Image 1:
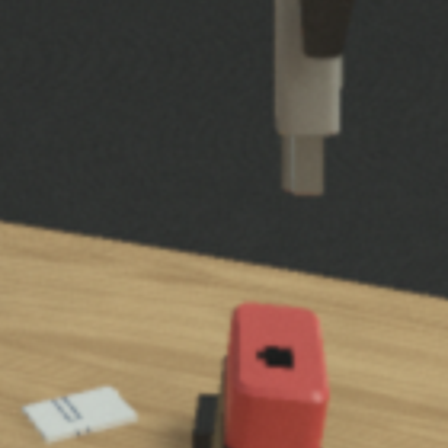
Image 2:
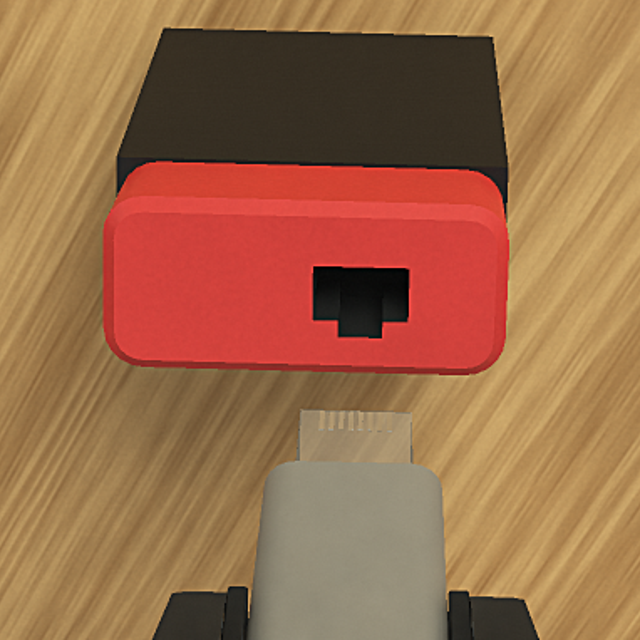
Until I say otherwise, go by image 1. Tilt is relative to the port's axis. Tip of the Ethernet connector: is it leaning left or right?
Right.
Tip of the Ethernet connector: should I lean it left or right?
Left.
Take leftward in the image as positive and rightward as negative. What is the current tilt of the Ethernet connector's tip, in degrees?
-7°
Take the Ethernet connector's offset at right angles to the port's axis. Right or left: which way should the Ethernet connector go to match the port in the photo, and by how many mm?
Left, 0.9 mm
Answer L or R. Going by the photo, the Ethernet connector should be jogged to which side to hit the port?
L
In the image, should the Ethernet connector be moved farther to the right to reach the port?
No
